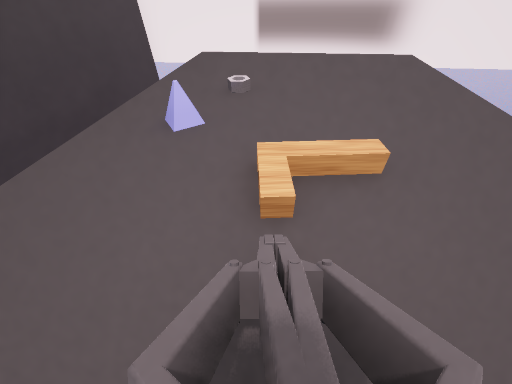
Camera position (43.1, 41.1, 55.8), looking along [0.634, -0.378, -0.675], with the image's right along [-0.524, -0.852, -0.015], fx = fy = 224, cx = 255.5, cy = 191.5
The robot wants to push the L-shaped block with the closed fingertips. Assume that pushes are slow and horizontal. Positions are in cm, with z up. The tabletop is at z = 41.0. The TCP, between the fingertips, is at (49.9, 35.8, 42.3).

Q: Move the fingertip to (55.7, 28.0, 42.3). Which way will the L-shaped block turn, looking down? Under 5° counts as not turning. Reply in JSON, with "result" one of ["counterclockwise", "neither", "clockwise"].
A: {"result": "neither"}

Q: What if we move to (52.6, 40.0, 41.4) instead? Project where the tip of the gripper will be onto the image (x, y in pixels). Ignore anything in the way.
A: (203, 258)

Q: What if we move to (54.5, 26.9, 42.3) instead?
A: (322, 174)

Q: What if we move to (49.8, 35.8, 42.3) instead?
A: (273, 253)
